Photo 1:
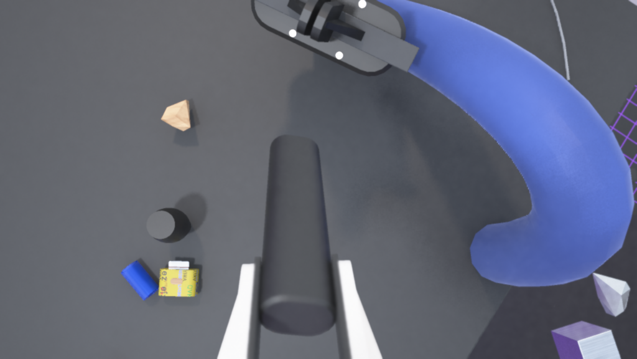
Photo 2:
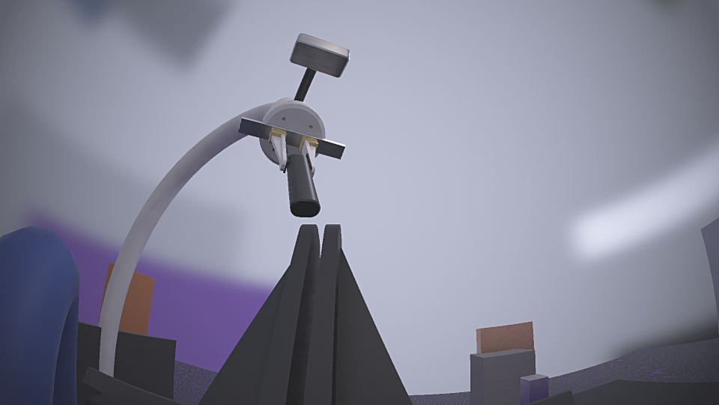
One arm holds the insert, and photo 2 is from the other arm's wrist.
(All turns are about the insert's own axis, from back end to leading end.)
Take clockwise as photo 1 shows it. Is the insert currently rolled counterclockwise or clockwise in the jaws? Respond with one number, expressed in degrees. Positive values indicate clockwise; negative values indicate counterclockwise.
+11
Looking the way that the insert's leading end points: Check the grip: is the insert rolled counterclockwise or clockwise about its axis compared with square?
clockwise
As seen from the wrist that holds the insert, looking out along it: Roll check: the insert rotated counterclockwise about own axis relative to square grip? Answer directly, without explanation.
no
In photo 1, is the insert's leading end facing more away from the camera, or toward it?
away
